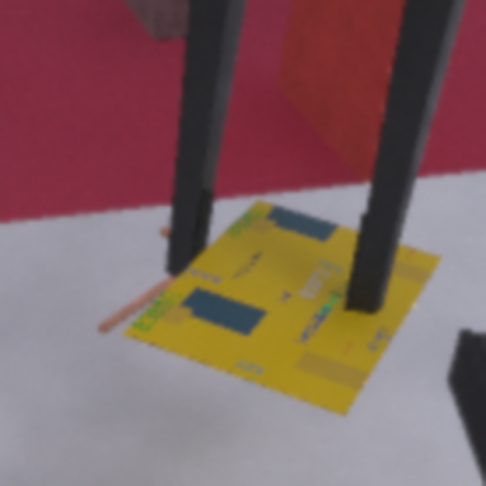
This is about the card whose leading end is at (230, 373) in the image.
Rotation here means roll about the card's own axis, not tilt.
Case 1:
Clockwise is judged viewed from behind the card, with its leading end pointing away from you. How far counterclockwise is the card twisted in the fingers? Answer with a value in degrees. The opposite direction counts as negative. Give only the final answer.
+9.5
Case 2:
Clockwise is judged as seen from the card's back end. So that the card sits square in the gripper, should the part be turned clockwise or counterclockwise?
clockwise
